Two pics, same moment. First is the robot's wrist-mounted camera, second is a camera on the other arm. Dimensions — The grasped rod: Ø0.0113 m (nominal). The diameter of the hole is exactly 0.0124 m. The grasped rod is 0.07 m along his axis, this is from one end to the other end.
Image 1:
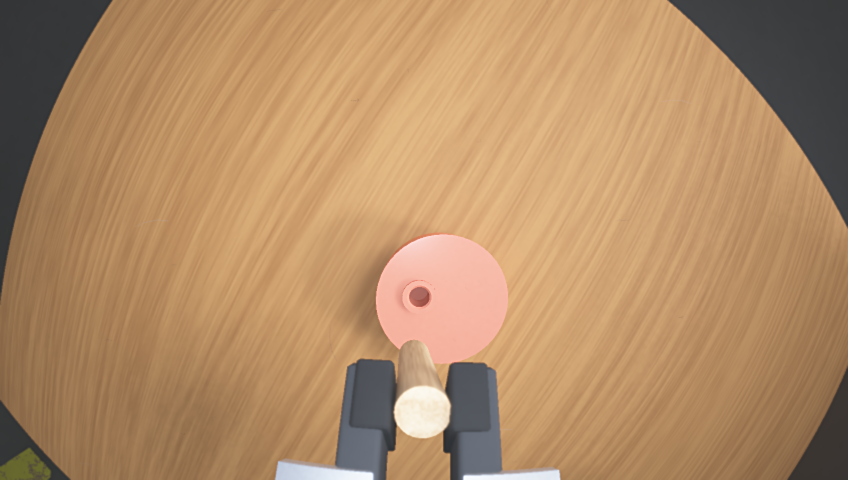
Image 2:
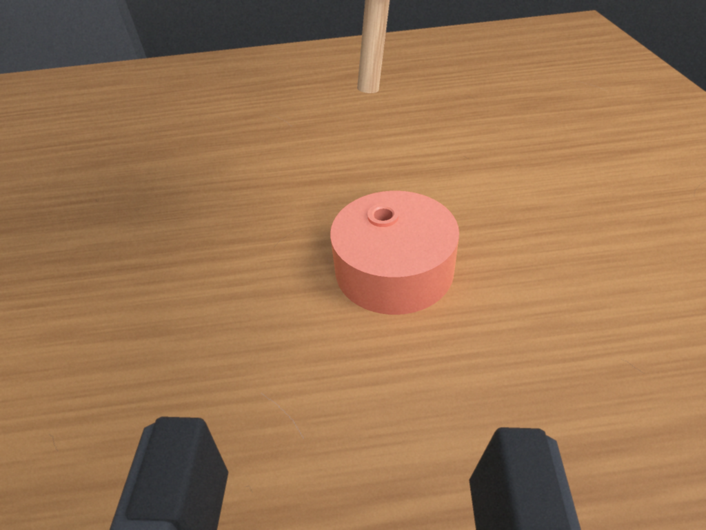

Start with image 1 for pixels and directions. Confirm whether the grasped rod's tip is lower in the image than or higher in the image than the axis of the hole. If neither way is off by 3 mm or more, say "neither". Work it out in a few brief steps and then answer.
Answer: Tip at (413, 354), hole at (419, 297)
Gap along the axis ≈ 84.4 mm
Pushed straight in, it lands at (411, 305)
Its miss has a component of 7.6 px down in the image
Scale that way ≈ 1.64 px/mm
Offset = 7.6 / 1.64 = 4.6 mm
=> lower
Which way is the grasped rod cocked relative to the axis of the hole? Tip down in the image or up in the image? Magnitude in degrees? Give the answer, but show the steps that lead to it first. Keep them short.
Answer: Tip at (413, 354)
50 mm back along its center line: (419, 387)
If it were straight, that would be at (417, 419)
The difference has a component of 30.4 px up in the image
At about 3.38 px/mm, that's 30.4 / 3.38 = 9.0 mm
Its rear end leans asin(9.0 / 50) = 10° that way, so its tip points down in the image
=> down, 10°
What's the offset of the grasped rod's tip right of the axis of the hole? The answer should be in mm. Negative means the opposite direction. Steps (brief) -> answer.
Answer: Tip at (413, 354), hole at (419, 297)
Gap along the axis ≈ 84.4 mm
Pushed straight in, it lands at (411, 305)
Its miss has a component of 7.9 px left
Scale that way ≈ 1.68 px/mm
Offset = 7.9 / 1.68 = 4.7 mm
=> -4.7
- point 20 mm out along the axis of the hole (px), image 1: (420, 304)
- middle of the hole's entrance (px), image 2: (383, 213)
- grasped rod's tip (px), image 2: (367, 89)
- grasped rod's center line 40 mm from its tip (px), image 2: (376, 4)
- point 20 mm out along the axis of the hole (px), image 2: (382, 188)
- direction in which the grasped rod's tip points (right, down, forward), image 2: [-0.09, 0.76, 0.64]
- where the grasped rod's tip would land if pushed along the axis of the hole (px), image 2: (373, 213)
